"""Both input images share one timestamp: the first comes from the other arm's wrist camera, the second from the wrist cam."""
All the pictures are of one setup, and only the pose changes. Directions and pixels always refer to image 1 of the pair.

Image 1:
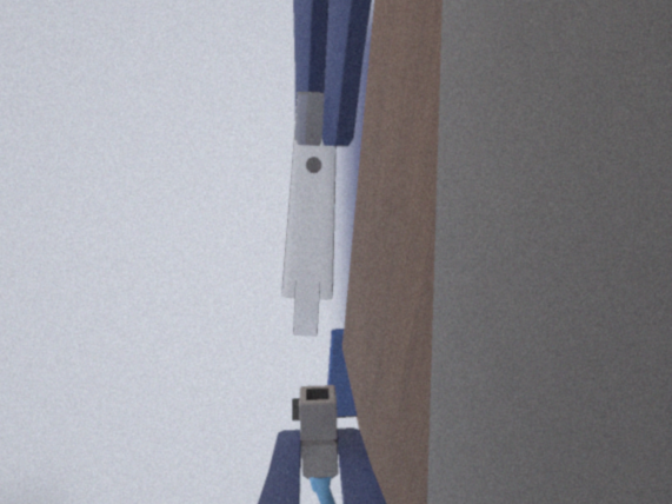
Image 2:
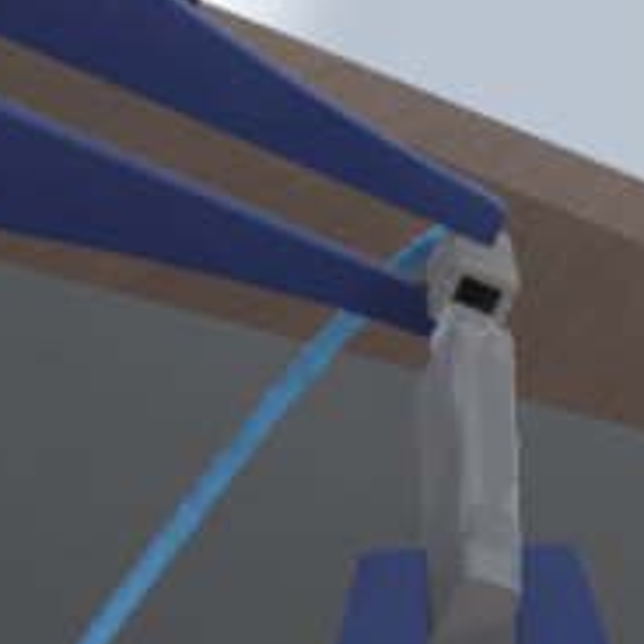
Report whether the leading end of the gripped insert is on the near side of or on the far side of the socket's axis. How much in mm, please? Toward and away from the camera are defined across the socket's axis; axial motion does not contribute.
3.6 mm to the near side

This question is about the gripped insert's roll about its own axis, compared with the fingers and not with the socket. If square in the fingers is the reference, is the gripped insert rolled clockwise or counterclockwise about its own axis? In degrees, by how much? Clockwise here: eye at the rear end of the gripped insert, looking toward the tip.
27° clockwise

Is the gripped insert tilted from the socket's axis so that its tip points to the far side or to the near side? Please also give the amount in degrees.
2° to the near side

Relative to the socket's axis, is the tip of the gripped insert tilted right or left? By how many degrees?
5° left

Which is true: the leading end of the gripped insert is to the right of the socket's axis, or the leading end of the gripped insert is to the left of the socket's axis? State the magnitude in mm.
2.6 mm left

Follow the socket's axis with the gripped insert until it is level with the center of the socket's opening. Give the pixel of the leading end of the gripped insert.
[308, 401]

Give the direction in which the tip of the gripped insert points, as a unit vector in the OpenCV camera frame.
[-0.05, 0.97, 0.24]

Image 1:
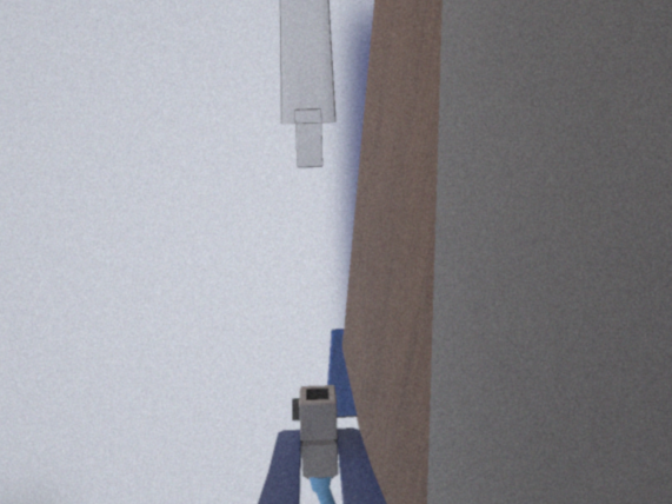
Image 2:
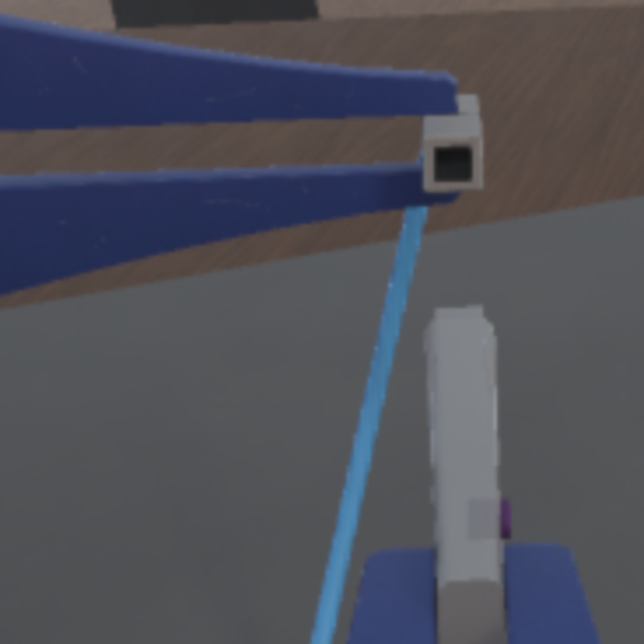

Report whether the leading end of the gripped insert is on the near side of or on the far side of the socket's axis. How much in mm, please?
0.0 mm

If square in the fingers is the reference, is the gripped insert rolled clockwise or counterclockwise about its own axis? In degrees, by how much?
0°

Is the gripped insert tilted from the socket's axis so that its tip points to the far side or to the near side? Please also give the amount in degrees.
0°

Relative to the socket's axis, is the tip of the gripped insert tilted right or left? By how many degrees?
0°

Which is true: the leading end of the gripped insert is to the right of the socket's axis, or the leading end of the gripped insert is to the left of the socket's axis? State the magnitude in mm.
0.0 mm

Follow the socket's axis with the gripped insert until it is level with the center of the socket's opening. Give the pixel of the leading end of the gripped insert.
[317, 393]

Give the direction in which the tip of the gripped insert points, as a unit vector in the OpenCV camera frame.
[0.03, 0.96, 0.27]

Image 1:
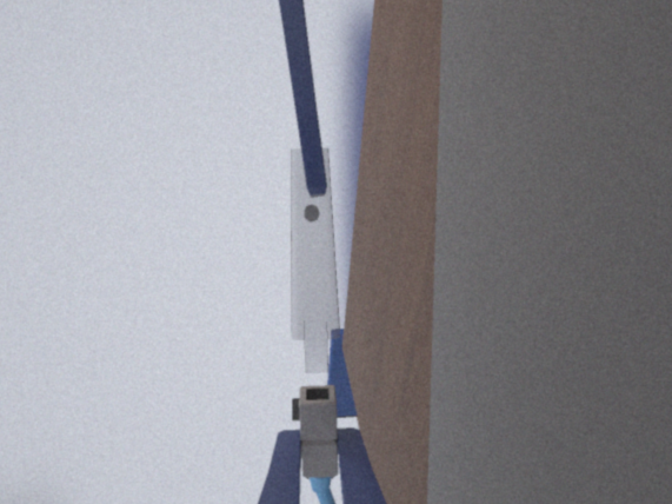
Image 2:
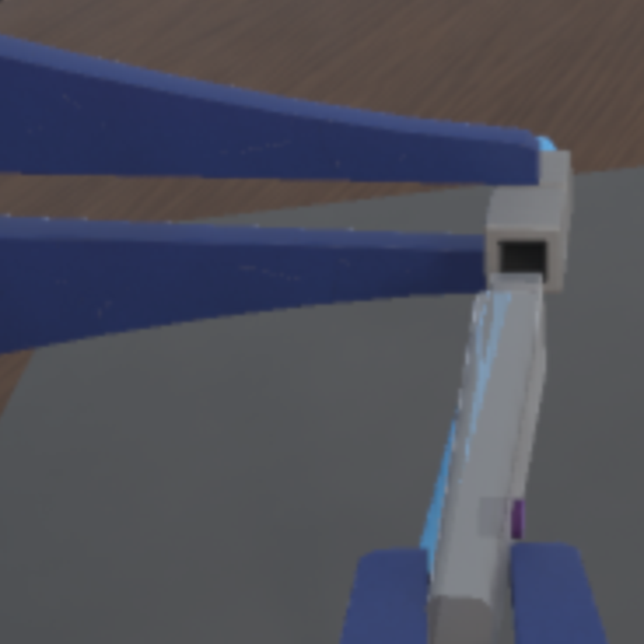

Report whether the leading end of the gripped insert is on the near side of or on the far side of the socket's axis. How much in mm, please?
0.0 mm

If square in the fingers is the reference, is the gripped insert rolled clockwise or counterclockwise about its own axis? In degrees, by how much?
0°

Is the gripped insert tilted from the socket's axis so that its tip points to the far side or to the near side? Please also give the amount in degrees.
0°

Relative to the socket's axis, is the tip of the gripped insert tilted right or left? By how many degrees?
0°

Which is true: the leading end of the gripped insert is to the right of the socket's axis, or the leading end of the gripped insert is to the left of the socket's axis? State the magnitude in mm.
0.0 mm

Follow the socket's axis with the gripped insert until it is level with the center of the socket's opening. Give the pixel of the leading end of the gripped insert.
[317, 393]

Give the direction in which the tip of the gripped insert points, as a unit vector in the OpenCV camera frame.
[0.03, 0.96, 0.27]

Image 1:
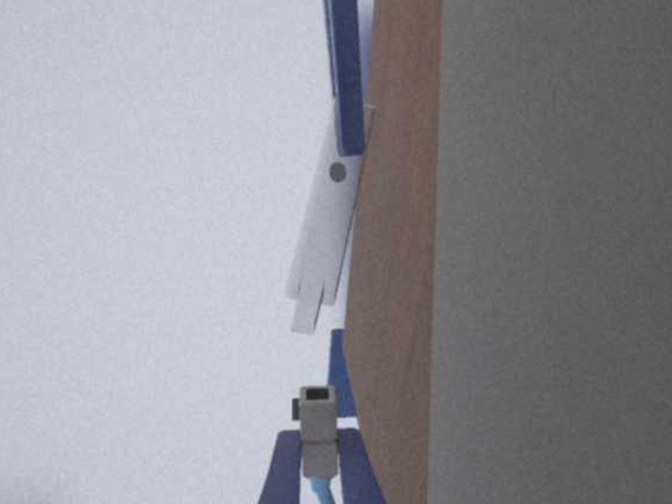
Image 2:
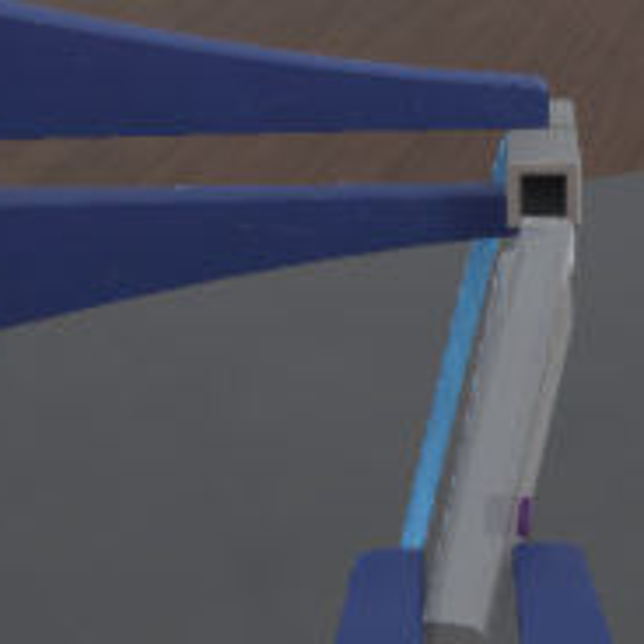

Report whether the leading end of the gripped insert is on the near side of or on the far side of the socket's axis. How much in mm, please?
0.2 mm to the far side

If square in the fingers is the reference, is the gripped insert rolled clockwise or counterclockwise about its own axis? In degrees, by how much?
2° counterclockwise

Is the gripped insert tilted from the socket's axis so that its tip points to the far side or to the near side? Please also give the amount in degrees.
11° to the far side

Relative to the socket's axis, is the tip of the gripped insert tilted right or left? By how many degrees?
13° left

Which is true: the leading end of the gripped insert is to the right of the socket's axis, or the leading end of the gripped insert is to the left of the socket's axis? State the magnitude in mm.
3.3 mm left

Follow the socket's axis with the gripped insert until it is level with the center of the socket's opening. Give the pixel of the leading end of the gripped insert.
[305, 394]

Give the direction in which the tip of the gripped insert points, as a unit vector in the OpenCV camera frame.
[-0.21, 0.88, 0.43]

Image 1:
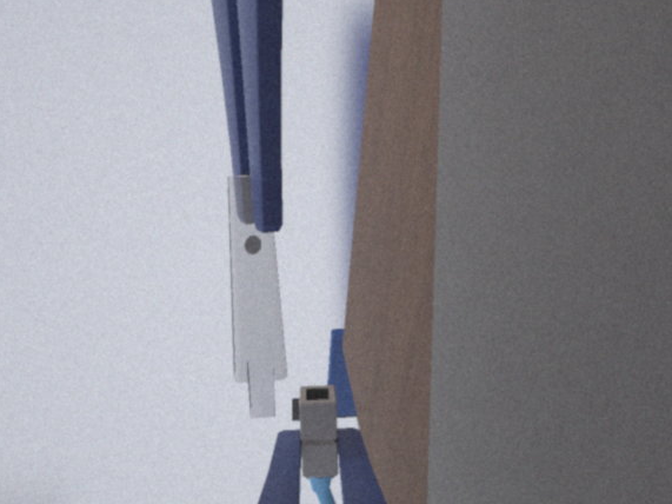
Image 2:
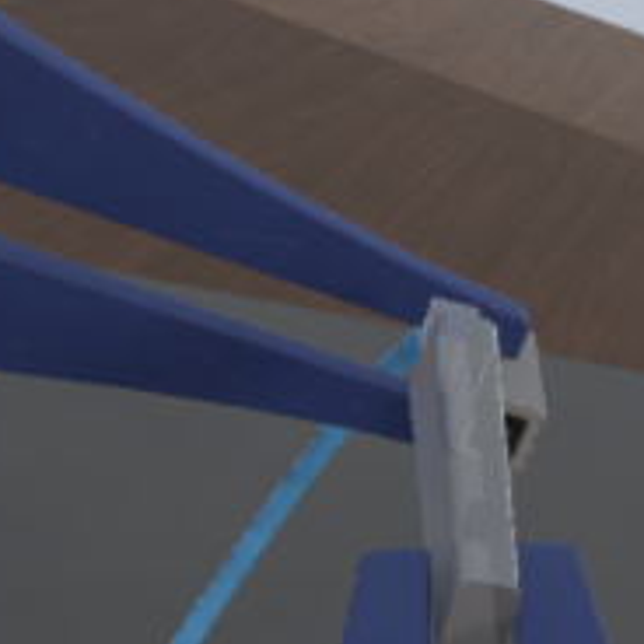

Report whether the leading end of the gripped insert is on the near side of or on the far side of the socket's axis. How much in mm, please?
11.1 mm to the near side

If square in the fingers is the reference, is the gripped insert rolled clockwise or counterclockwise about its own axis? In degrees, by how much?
19° clockwise

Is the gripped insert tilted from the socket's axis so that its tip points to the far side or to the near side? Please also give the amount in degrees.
2° to the near side

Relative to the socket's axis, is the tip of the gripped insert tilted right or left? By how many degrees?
0°

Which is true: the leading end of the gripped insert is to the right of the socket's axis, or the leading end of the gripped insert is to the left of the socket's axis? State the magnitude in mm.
14.1 mm left

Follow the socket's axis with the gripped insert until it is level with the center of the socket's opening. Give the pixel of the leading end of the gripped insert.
[263, 420]

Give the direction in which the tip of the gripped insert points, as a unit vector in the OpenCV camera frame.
[0.03, 0.97, 0.24]
